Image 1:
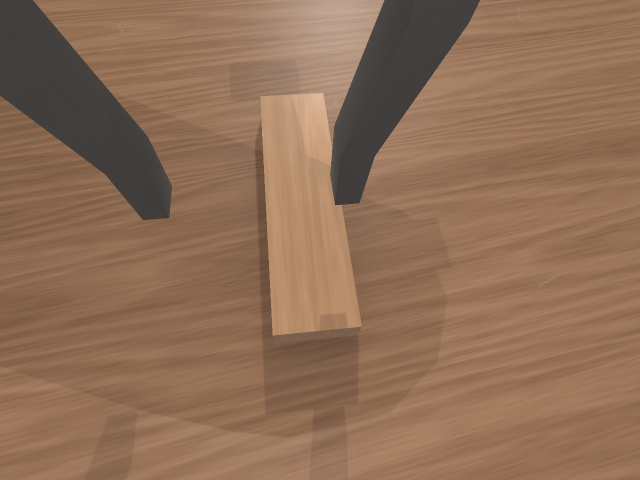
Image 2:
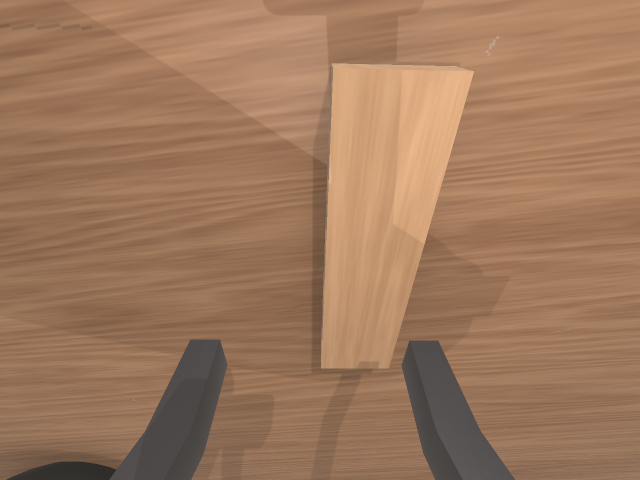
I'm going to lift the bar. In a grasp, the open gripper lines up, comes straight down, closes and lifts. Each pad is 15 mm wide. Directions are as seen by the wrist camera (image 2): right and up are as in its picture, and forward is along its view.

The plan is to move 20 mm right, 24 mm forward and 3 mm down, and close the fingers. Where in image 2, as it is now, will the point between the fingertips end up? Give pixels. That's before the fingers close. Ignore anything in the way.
(363, 338)

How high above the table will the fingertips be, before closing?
18 mm

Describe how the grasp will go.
The fingers miss it, and close on air.

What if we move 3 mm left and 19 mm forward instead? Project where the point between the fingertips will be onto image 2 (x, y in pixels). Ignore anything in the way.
(308, 335)

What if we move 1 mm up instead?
(315, 349)

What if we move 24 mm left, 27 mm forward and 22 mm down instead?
(261, 378)
